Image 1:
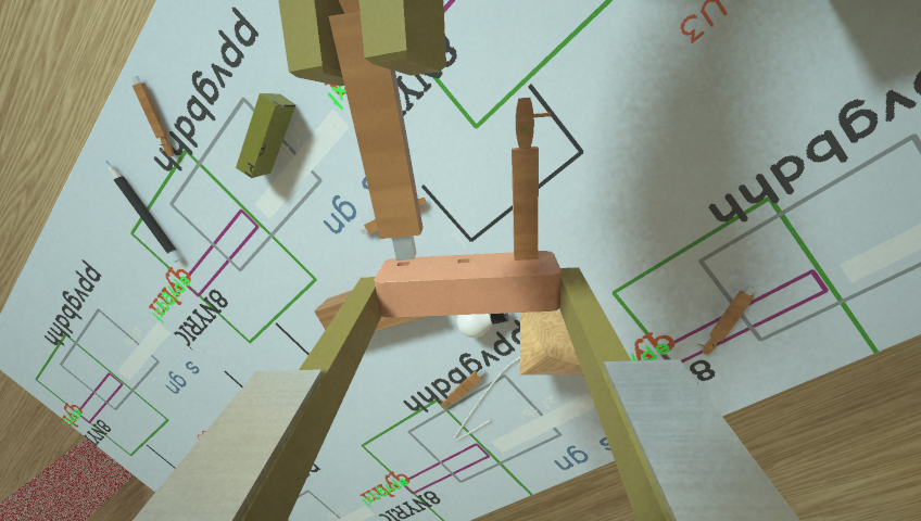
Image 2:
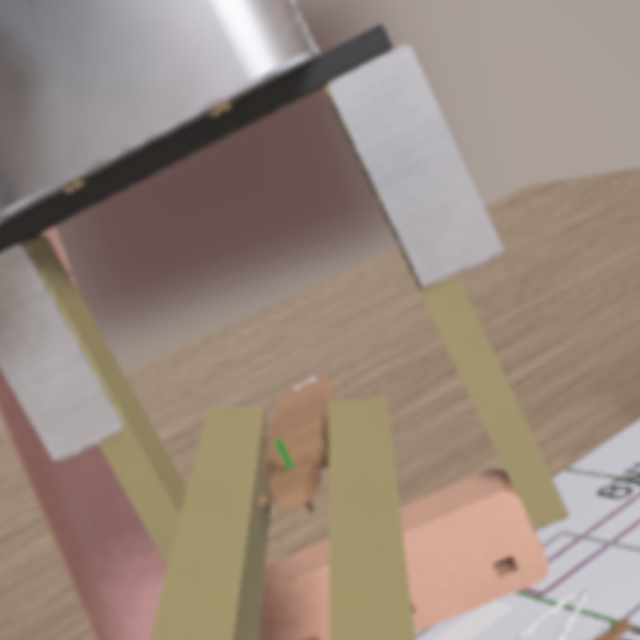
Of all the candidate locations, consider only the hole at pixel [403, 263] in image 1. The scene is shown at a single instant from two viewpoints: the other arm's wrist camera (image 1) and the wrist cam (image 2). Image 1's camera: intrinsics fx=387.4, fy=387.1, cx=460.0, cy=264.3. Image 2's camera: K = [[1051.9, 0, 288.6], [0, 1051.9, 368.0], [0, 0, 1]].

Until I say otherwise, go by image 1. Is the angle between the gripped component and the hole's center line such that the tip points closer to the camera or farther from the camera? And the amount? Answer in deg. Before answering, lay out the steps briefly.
If it were straight, the gripped component would be seen about 68° from end-on
It's seen about 67° from end-on
Its back end leans 68 - 67 = 1° closer to the camera, so its tip points farther from the camera
=> 1 degree farther

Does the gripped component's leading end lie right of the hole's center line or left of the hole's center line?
right

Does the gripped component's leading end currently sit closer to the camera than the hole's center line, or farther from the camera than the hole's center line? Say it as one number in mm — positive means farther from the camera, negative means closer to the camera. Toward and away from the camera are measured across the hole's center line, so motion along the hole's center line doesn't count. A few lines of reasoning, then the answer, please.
Image 1: tip at (406,257), hole at (403,263)
Image 2: tip at (309,389), hole at (505,566)
Let g be the gap along the axis, d the offset away from image 1's camera, and s the offset to the right in image 1
s ≈ 1.3 mm
In image 1 it looks 1.5 mm out along the axis: 0.92 g + 0.38 d = 1.5
In image 2 it looks -41.5 mm out along the axis: 0.44 g + 0.83 d + 0.35 s = -41.5
Solving: g = 28.8 mm, d = -65.8 mm
=> -65.8

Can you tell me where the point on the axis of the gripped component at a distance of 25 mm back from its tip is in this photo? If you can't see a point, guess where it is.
(385,152)

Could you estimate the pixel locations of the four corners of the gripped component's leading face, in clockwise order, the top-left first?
(399,255), (416,253), (414,259), (396,260)

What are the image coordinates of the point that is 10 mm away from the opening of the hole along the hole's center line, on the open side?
(400,241)

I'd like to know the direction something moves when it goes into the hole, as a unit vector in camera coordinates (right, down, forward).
[0.08, 0.91, 0.40]

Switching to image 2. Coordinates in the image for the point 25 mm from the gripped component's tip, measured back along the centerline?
(304,420)

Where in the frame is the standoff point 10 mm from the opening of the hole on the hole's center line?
(511,586)

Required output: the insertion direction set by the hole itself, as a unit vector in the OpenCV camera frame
[0.08, -0.25, 0.97]

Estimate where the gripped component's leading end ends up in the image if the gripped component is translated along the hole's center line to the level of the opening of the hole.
(316,353)

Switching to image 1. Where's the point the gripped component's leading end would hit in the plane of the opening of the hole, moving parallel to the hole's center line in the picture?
(420,354)

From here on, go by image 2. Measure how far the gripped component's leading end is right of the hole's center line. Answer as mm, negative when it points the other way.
-36.7

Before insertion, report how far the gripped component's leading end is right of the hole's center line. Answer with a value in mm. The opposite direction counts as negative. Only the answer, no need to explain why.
-36.7
